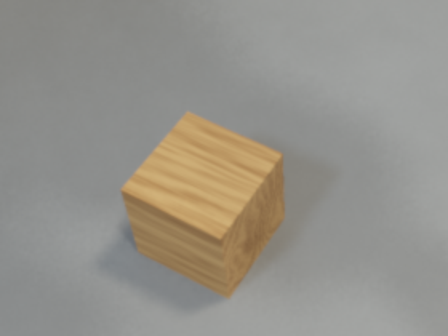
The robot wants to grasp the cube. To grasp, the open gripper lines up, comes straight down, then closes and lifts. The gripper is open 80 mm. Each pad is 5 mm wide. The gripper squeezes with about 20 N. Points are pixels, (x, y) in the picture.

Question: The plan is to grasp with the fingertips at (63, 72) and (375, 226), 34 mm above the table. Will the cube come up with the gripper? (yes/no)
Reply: no
